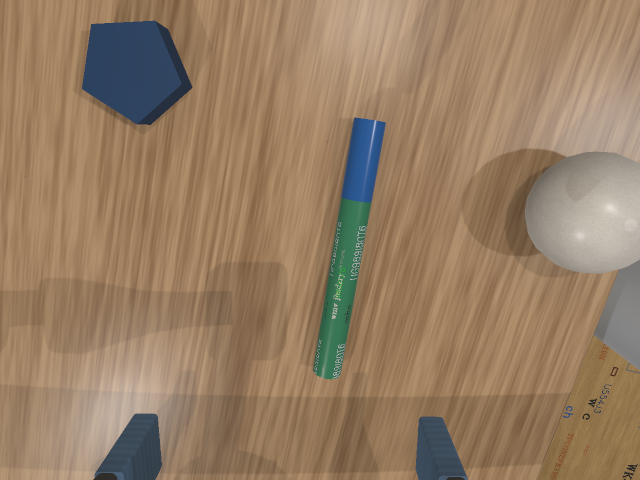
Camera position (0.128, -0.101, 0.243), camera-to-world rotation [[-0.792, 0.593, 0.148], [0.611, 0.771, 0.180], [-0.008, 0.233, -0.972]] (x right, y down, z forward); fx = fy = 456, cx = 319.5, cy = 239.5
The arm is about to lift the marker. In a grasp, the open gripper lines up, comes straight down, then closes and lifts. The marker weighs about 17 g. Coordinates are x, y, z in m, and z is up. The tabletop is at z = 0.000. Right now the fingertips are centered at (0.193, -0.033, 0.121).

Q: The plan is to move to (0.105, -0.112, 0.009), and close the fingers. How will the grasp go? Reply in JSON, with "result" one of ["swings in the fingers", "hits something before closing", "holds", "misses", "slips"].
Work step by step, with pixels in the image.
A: Open fingertips: (265, 82) and (427, 83)
Their height above the table: 0.009 m
Way in: clear.
Between the pads: nothing. They close 0.008 m to the side of it.
Answer: {"result": "misses"}

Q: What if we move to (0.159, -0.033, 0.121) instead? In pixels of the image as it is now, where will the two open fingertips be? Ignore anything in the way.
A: (244, 380) and (510, 383)
